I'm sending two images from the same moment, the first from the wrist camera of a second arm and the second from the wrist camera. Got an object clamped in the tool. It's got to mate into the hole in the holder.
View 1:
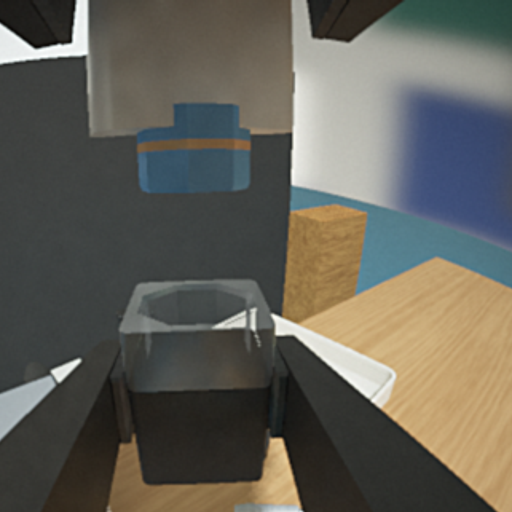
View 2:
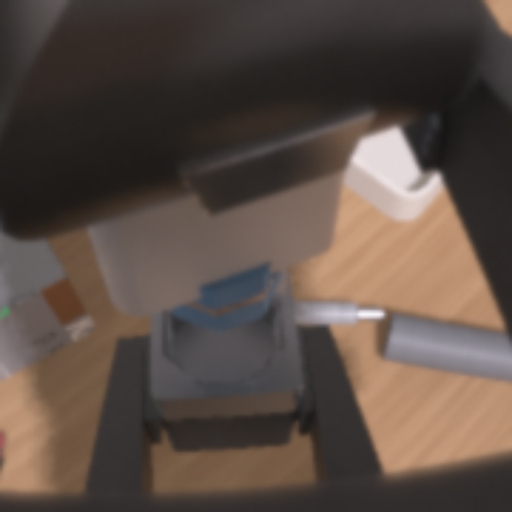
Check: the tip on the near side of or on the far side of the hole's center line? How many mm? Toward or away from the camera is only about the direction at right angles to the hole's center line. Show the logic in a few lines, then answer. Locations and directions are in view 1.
View 1: tip at [194, 188], hole at [196, 301]
View 2: tip at [219, 280], hole at [223, 328]
Let g be the gap along the axis, d the offset away from view 1's camera, and s the offset to the right in view 1
s ≈ 0.0 mm
In view 1 it looks 16.9 mm out along the axis: 0.94 g + 0.35 d = 16.9
In view 2 it looks 6.5 mm out along the axis: 0.43 g + 0.9 d = 6.5
Solving: g = 18.6 mm, d = -1.7 mm
Answer: near side, 1.7 mm
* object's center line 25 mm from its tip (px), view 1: [190, 27]
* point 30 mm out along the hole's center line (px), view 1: [192, 114]
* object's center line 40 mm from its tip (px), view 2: [204, 57]
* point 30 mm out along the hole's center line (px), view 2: [215, 223]
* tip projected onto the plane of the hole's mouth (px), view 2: [223, 338]
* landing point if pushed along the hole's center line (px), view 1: [197, 305]
